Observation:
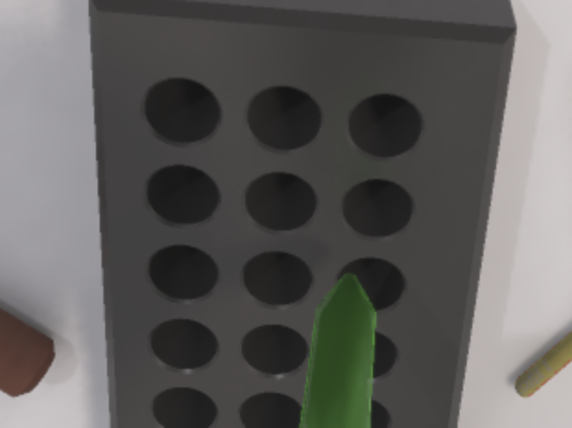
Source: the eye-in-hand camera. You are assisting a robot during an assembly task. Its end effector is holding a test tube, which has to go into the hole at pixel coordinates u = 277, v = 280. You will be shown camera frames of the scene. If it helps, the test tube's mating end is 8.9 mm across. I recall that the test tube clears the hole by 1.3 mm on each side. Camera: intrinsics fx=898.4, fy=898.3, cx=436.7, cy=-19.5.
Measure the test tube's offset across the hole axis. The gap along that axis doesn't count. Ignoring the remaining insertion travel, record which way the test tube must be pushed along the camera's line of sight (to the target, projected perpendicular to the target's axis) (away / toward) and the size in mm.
Away, 9.6 mm

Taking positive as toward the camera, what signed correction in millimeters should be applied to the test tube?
-9.6 mm

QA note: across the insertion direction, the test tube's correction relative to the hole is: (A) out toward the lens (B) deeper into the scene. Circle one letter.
B

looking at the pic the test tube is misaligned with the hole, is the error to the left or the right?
to the right

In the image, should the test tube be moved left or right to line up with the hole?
Left

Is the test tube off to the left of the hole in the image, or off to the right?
It's off to the right.
